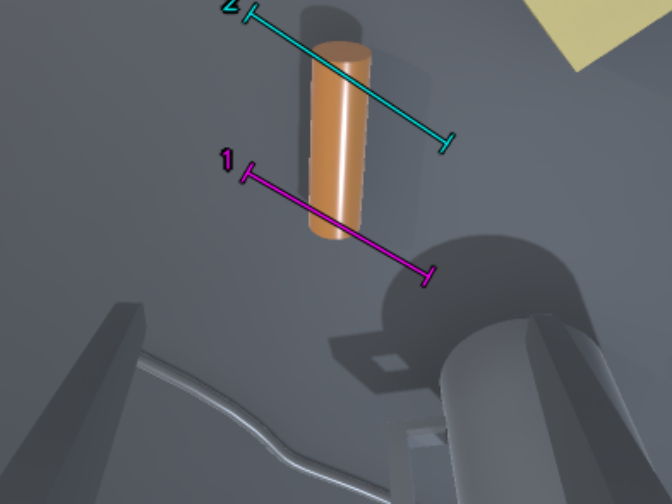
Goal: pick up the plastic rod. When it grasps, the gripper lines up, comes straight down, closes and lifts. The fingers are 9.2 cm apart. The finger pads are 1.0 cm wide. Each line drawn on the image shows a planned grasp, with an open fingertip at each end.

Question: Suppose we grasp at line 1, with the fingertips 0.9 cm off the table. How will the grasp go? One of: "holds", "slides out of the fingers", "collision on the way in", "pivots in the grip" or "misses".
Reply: slides out of the fingers
